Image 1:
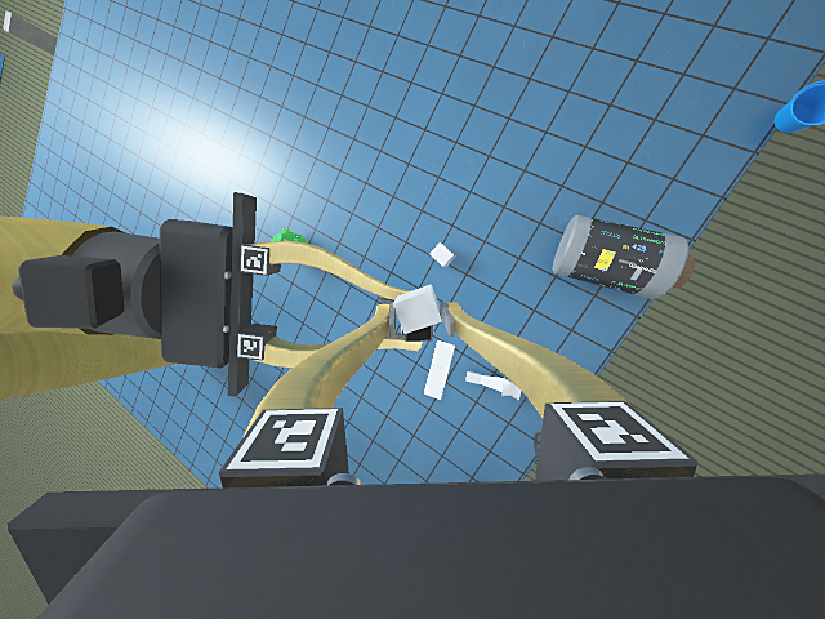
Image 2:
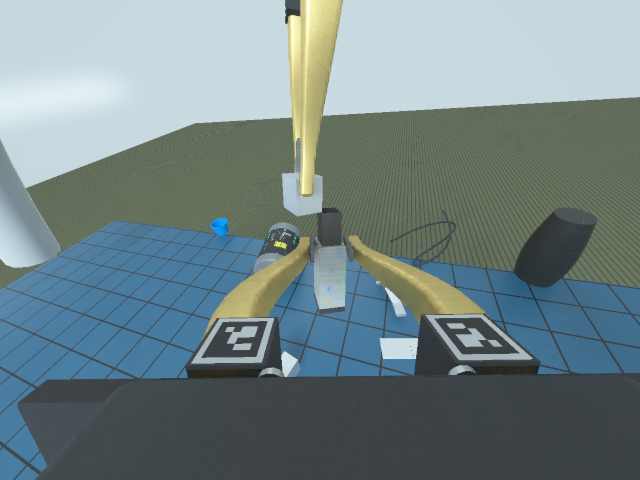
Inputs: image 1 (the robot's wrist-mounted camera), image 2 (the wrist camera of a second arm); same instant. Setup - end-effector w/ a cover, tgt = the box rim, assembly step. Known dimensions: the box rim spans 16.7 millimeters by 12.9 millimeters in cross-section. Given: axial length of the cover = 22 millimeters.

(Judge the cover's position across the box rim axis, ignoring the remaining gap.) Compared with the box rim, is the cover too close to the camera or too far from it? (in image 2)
Too close
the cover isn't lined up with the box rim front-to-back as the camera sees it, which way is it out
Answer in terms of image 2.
forward, toward the camera
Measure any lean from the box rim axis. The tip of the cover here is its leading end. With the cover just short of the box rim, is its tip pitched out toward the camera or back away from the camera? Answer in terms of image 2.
Back away from the camera
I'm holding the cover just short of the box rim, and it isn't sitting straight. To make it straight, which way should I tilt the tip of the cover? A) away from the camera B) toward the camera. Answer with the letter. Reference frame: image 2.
B
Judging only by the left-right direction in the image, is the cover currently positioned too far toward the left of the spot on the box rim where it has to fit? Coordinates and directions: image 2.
Yes
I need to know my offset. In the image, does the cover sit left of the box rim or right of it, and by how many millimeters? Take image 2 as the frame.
Left of it, 17.4 mm
